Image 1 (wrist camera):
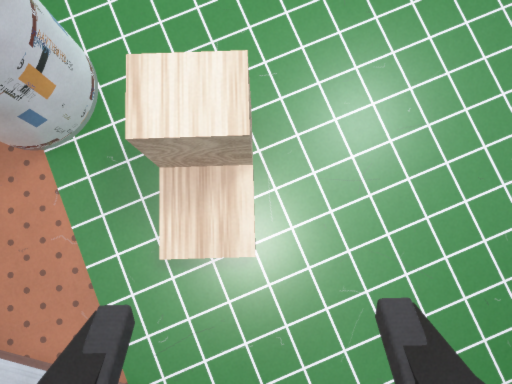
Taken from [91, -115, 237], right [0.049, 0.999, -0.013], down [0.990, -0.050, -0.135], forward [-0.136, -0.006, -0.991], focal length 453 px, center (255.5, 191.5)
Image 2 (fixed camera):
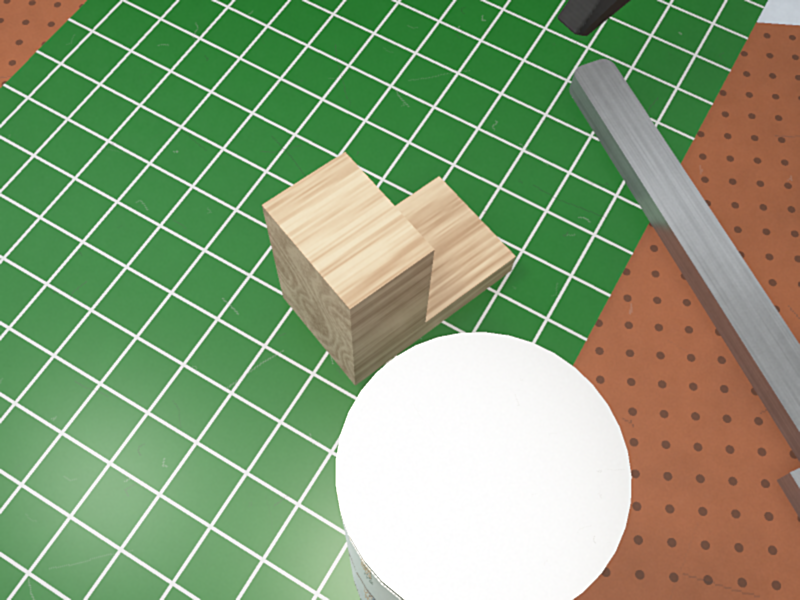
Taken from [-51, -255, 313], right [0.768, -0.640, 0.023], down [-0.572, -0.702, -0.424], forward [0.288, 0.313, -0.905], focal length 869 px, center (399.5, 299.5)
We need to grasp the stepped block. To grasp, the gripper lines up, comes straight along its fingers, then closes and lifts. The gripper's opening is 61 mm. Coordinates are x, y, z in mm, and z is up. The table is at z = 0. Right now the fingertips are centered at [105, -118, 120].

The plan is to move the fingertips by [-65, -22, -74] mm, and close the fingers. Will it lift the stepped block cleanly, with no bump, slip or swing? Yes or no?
Yes
